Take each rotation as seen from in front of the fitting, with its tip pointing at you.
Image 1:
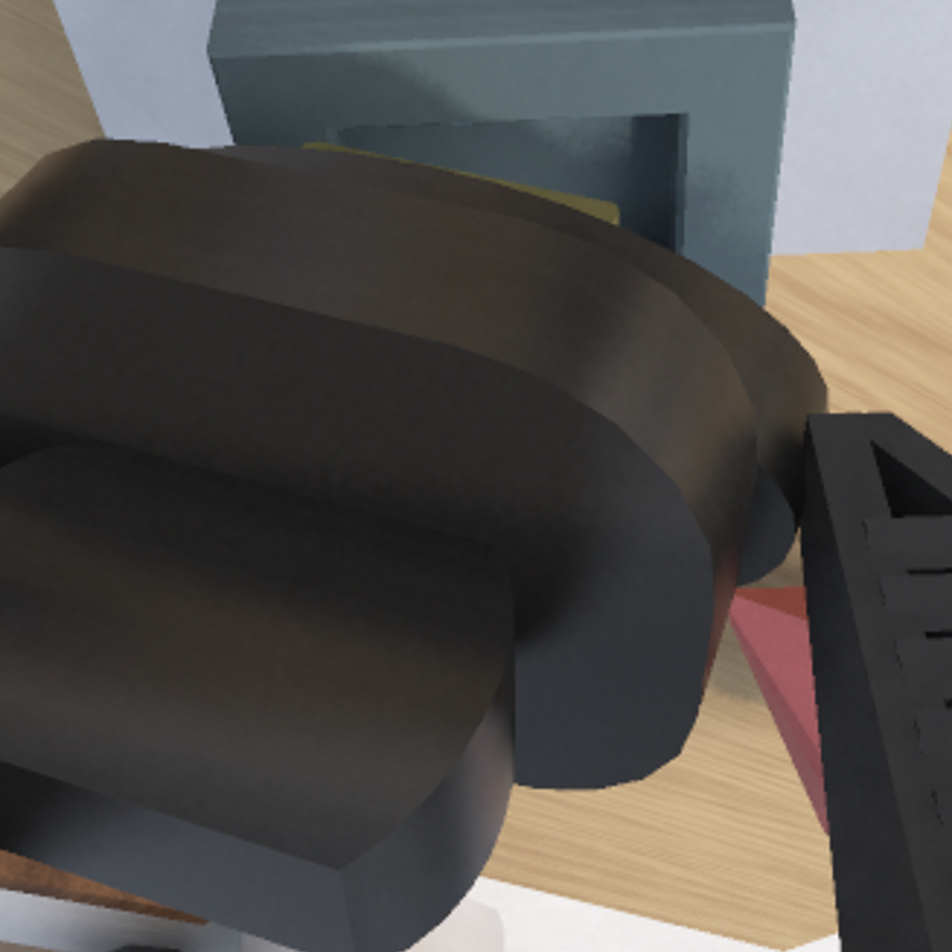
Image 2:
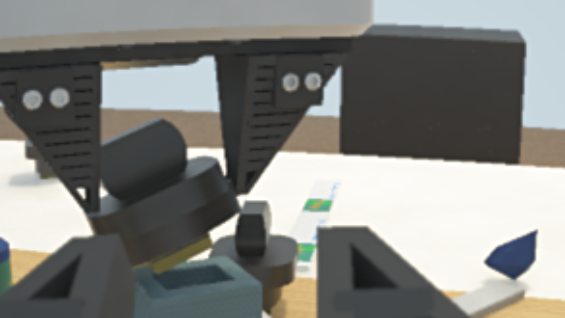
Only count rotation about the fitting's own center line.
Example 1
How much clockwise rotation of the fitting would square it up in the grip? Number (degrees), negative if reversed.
+4
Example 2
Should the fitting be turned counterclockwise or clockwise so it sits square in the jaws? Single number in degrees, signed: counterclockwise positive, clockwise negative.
-4
